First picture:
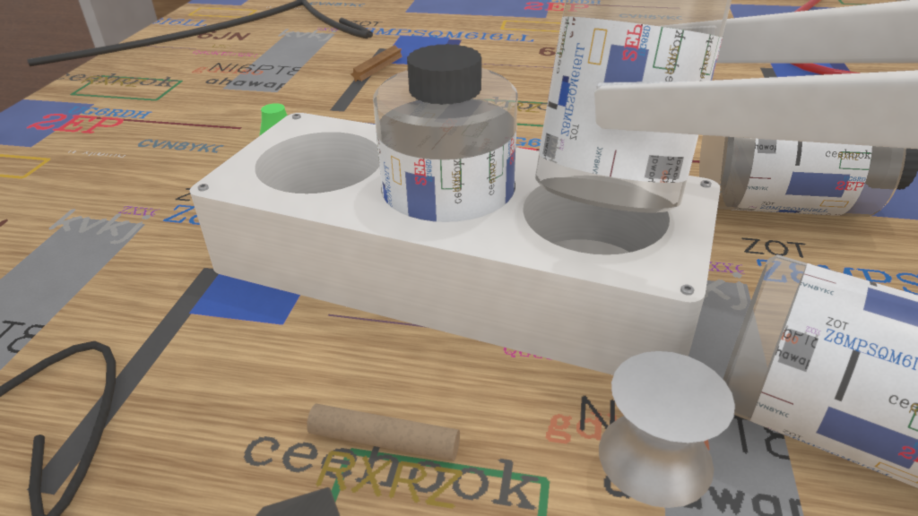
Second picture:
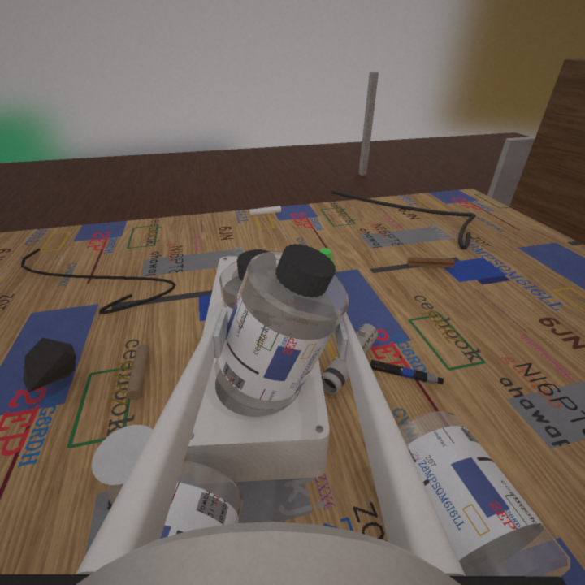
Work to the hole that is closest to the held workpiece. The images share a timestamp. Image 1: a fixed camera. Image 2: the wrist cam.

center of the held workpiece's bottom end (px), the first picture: [605, 193]
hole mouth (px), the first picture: [595, 211]
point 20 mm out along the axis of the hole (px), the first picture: [601, 164]
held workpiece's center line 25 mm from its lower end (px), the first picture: [620, 124]
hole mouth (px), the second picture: [259, 379]
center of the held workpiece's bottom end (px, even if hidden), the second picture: [257, 373]
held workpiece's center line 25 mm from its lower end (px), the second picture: [270, 345]
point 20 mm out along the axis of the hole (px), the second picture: [257, 356]
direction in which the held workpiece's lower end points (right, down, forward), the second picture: [-0.35, 0.76, 0.55]
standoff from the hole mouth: 8.6 mm
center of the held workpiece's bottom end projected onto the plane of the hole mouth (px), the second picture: [258, 383]
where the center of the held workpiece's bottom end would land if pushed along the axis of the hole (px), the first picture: [603, 213]

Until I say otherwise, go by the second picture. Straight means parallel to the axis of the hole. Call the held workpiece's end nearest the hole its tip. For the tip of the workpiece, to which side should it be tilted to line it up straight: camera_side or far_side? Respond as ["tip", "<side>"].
["tip", "camera_side"]

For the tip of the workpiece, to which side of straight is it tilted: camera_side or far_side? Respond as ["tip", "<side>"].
["tip", "far_side"]

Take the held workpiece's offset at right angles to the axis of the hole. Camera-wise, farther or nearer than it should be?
Nearer

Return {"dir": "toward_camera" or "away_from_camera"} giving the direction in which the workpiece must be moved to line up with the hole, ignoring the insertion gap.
{"dir": "away_from_camera"}

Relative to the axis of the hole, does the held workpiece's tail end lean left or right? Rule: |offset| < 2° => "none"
right

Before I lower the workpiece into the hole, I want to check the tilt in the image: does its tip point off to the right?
No
